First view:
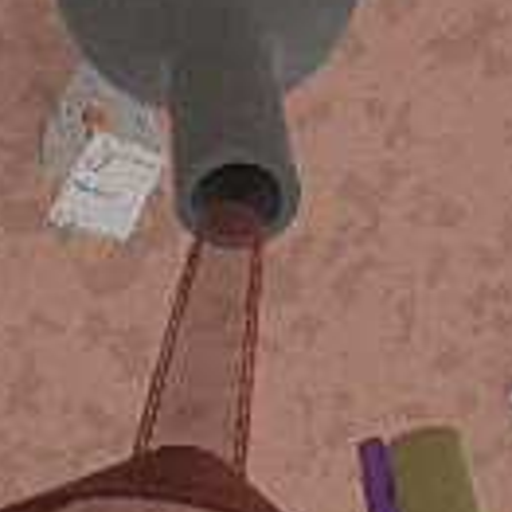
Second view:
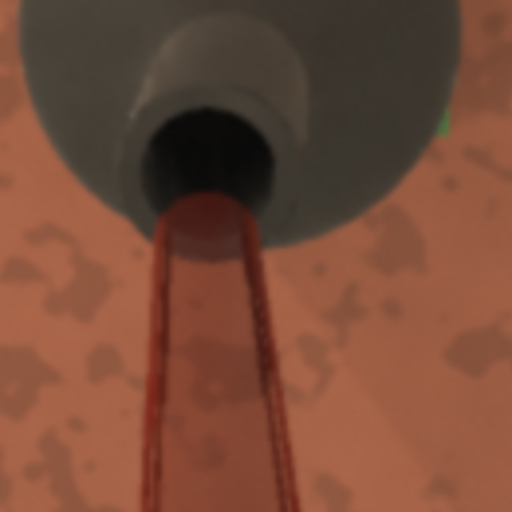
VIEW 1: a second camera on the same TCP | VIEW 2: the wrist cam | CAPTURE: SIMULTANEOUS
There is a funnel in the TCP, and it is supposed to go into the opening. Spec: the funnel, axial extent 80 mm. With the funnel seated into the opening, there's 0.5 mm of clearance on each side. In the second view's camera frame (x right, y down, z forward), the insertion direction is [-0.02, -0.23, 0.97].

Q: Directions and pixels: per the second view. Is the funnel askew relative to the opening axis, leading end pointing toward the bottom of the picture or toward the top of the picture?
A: Up

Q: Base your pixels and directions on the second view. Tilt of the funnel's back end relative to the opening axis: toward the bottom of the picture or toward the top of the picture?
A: Down

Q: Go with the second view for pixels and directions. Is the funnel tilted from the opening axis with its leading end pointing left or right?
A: Left

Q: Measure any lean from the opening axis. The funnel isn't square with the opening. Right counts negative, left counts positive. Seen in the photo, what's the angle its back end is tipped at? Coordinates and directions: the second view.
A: -4°

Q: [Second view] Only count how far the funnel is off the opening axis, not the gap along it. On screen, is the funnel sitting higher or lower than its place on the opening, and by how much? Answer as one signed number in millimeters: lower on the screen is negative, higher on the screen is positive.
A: -2.9 mm

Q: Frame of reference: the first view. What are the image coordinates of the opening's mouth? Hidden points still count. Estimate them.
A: [237, 200]

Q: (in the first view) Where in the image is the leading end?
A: [230, 232]

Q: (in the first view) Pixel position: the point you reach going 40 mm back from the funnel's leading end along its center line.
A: [192, 440]

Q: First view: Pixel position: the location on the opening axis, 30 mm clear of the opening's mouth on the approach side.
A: [258, 362]

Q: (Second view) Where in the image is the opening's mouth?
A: [208, 173]

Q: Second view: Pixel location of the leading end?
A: [206, 240]

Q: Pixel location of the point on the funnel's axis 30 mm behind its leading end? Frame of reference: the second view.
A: [216, 450]

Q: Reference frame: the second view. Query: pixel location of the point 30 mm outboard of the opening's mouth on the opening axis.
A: [183, 280]

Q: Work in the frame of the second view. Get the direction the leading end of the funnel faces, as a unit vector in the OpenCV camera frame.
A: [-0.09, -0.41, 0.91]

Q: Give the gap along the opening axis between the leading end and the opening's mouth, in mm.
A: 9.8 mm

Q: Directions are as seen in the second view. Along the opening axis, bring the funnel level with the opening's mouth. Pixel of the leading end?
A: [213, 207]

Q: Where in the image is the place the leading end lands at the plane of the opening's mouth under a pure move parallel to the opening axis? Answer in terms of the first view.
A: [224, 184]

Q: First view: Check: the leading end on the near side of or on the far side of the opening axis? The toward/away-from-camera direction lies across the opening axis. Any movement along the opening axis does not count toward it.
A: Near side
